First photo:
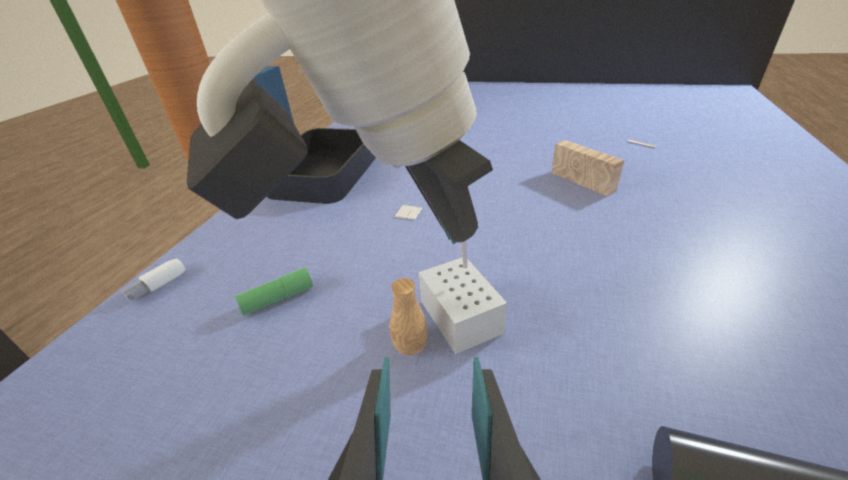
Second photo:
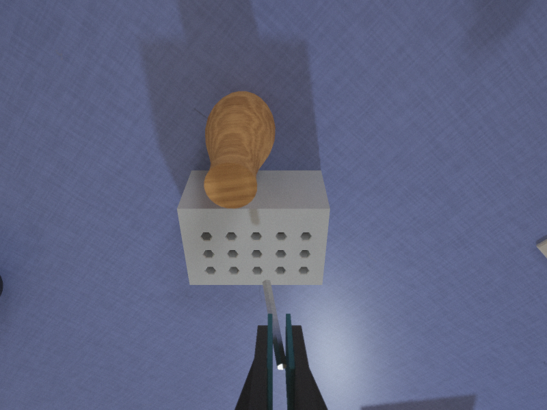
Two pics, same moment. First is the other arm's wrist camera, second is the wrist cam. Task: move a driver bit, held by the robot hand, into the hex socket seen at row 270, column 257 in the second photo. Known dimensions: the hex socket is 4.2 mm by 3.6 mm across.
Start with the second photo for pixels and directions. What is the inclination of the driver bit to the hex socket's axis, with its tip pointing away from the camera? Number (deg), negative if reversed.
-1
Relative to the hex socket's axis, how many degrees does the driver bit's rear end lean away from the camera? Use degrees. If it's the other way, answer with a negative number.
1
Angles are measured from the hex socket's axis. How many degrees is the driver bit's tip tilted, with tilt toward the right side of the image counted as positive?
-9°
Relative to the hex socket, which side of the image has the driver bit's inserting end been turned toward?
Left
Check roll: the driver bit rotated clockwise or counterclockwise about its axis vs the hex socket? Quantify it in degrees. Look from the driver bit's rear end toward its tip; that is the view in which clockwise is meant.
Hard to tell from this view: somewhere between 52° clockwise and 16° clockwise. I'd look again from closer, or from another side.
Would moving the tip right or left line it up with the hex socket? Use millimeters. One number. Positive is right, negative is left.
-3.7
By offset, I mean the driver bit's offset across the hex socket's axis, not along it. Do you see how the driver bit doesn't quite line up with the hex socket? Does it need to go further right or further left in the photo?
It needs to go further left.
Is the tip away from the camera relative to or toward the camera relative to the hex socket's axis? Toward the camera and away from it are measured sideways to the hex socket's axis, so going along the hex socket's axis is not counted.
toward
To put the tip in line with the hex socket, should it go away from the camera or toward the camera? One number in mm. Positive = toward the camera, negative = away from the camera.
-4.7
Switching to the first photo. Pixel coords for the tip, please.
(465, 267)
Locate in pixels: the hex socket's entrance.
(474, 281)
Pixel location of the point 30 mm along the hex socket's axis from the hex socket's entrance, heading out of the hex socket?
(474, 245)
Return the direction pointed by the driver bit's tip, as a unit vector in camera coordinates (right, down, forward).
[0.10, 0.88, 0.46]
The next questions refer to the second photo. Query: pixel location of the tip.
(266, 282)
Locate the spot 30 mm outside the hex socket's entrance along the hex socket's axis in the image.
(254, 334)
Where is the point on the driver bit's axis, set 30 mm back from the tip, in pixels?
(280, 355)
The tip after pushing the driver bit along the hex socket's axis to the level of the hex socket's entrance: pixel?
(266, 262)
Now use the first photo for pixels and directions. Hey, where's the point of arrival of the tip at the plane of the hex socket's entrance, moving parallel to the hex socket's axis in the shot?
(465, 279)
